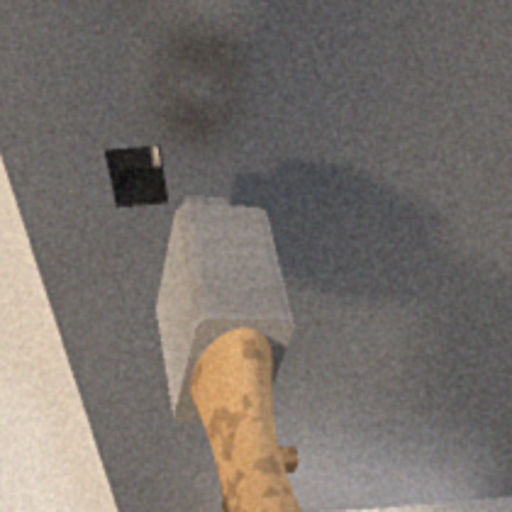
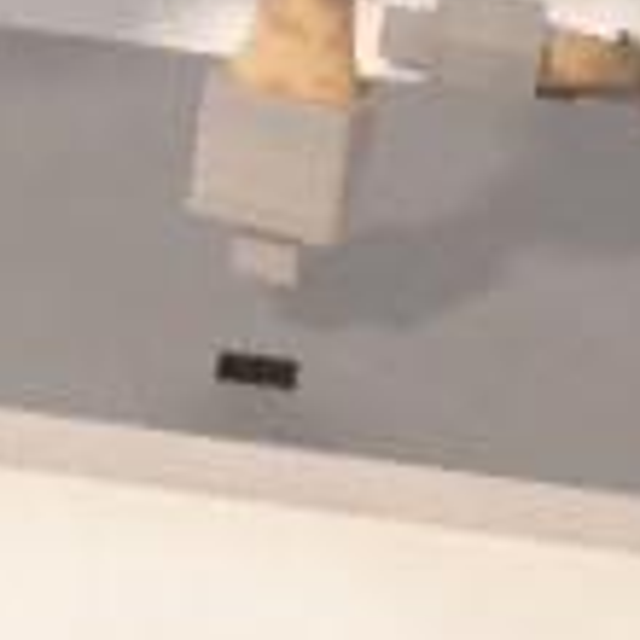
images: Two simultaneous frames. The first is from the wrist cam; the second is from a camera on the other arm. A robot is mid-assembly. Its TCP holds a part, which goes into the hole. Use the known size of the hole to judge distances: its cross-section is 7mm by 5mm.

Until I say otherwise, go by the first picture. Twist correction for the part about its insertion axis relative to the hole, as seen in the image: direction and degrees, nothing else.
counterclockwise 15°
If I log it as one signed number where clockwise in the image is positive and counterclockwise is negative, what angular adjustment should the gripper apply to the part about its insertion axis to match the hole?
-15°
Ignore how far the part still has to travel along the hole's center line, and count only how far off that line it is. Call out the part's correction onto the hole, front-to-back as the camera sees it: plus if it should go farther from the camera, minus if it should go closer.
+0.9 mm
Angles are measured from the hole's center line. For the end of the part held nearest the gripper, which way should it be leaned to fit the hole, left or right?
left
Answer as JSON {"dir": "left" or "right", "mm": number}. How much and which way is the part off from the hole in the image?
{"dir": "right", "mm": 6.1}
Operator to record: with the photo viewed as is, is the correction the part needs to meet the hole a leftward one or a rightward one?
Leftward
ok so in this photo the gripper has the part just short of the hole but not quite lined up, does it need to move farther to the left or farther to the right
farther to the left
